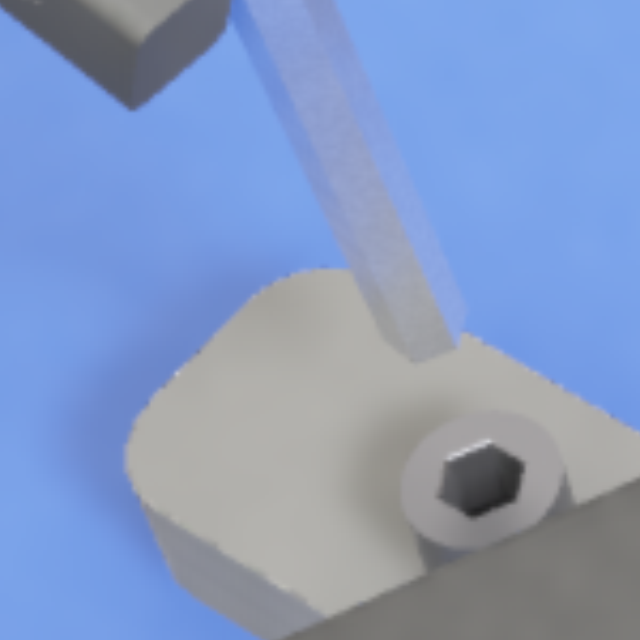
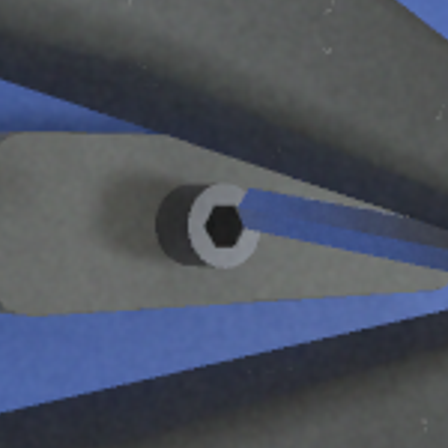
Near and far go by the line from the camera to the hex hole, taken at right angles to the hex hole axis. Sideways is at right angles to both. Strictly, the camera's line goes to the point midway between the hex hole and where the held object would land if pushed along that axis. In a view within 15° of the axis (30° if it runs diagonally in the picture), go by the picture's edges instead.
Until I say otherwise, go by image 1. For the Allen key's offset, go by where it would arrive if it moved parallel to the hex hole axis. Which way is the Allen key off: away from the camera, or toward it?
away
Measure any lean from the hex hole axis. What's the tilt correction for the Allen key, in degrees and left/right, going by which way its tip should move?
2.7° left
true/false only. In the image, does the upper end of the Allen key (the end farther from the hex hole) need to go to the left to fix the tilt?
false
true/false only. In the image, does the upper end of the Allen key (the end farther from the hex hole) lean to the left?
true
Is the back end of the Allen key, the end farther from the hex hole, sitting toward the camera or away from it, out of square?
Toward the camera
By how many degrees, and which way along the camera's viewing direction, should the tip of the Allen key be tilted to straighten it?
9.3° toward the camera
